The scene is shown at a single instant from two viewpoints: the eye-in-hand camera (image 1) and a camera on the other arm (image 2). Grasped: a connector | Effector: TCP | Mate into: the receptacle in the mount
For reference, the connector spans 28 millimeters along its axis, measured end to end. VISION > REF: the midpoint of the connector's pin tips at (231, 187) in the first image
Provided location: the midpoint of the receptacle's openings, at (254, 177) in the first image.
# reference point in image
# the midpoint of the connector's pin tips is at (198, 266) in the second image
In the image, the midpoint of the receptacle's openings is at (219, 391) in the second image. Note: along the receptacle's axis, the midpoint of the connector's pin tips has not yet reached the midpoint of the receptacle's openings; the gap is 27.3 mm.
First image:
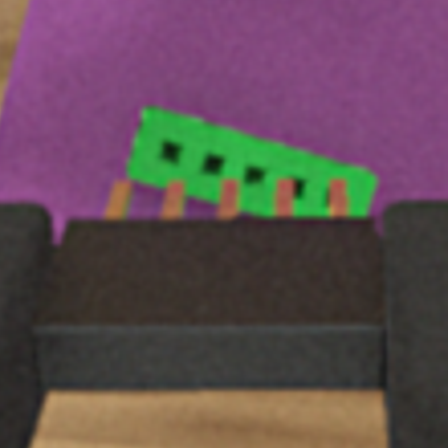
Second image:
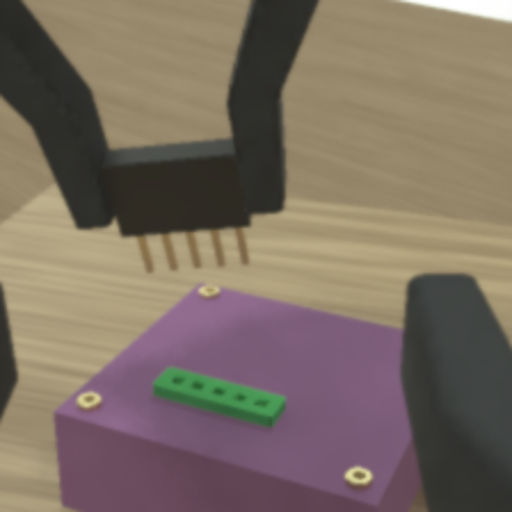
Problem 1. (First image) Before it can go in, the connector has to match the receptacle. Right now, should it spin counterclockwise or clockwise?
clockwise

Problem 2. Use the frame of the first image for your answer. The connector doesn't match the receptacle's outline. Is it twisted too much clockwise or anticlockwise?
anticlockwise

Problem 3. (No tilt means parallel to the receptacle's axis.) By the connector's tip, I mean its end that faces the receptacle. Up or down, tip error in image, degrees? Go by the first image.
Up 14°

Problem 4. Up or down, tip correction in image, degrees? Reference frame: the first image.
Down 14°

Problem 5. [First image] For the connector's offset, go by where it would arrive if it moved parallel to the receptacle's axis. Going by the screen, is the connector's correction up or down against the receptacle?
The correction is down on the screen.

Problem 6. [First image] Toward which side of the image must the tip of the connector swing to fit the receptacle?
Left

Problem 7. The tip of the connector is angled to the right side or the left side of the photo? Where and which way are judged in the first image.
It is angled to the right side.
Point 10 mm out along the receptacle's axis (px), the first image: (265, 197)
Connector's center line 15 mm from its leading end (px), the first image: (221, 269)
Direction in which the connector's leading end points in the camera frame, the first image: [-0.01, -0.51, 0.86]
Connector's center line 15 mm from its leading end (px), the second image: (183, 208)
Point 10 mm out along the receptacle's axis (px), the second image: (219, 351)
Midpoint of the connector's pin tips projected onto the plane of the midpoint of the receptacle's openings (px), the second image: (197, 376)
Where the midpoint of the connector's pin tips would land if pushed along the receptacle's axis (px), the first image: (207, 133)

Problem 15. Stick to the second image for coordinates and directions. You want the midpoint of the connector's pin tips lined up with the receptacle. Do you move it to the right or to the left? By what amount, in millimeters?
4.7 mm right

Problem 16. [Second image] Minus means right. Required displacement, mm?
-4.7 mm
